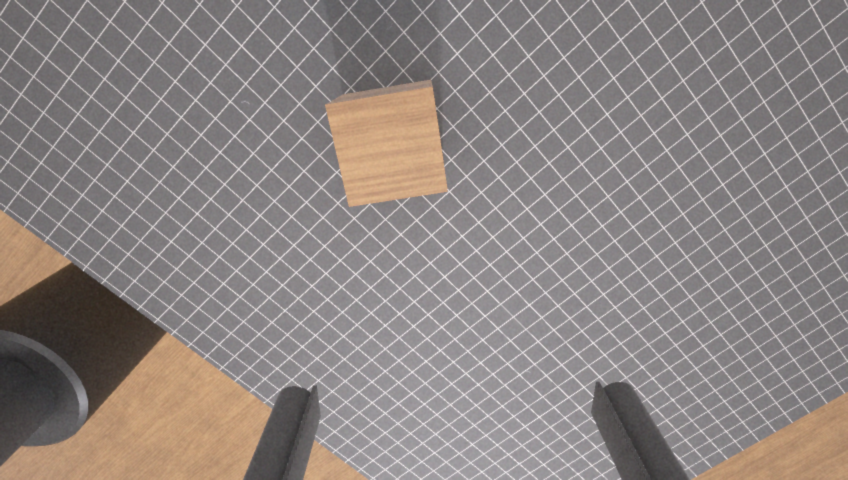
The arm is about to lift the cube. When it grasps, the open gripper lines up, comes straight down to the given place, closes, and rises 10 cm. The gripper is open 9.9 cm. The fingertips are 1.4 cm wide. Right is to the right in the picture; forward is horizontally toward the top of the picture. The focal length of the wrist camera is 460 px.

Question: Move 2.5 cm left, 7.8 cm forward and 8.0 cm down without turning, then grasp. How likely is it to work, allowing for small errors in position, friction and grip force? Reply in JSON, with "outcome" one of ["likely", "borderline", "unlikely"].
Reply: {"outcome": "likely"}

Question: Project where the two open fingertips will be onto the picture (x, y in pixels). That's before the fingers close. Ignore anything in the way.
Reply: [284, 143] and [501, 139]

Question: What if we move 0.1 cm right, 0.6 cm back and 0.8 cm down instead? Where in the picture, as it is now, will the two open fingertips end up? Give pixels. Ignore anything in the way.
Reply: [328, 399] and [587, 396]

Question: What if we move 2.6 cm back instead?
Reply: [324, 453] and [583, 450]

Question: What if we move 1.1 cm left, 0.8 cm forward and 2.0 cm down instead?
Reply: [299, 347] and [550, 344]

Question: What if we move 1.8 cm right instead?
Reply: [368, 400] and [642, 397]

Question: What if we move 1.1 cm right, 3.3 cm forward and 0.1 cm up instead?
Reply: [341, 326] and [640, 321]

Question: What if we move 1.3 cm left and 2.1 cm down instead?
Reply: [297, 363] and [542, 360]

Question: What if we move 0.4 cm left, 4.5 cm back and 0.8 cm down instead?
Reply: [322, 473] and [561, 470]

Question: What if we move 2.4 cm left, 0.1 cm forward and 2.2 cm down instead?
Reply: [270, 360] and [516, 357]
